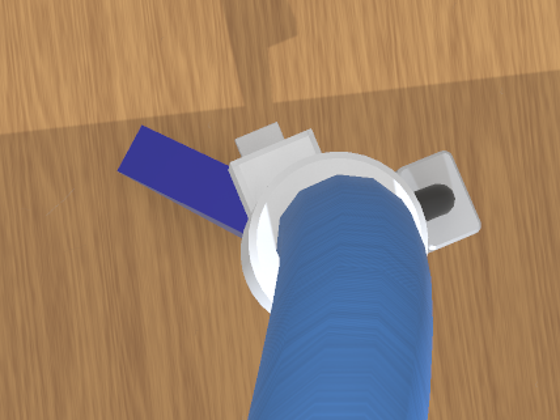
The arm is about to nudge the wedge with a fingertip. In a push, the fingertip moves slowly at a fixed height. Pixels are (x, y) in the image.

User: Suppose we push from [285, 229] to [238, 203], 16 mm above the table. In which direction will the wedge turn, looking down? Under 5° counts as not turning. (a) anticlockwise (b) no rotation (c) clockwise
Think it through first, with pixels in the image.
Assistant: In the image, it goes mostly left.
The center of mass is at [210, 189].
The push's line passes through the center of mass.
Pushing left, through the center of mass, slides it with almost no turn.
Answer: b
